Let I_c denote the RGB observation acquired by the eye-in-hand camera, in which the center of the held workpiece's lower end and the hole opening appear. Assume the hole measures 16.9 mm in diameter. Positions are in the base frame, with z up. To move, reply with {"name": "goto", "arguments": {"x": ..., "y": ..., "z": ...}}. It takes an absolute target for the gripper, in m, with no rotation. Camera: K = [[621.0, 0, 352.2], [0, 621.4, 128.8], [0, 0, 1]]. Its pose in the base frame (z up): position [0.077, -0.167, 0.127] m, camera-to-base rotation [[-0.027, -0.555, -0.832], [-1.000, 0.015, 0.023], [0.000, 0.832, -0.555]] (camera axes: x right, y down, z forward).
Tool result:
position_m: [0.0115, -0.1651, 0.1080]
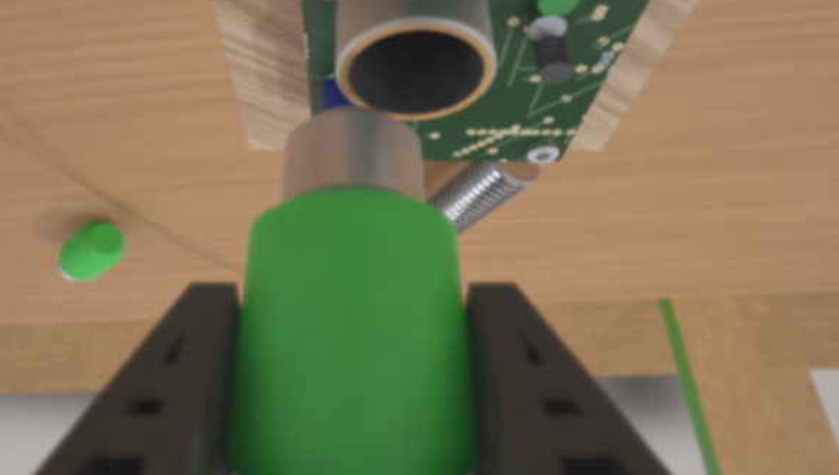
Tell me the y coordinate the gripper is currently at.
-0.1651 m
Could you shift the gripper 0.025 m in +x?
{"name": "goto", "arguments": {"x": 0.0365, "y": -0.1651, "z": 0.1080}}
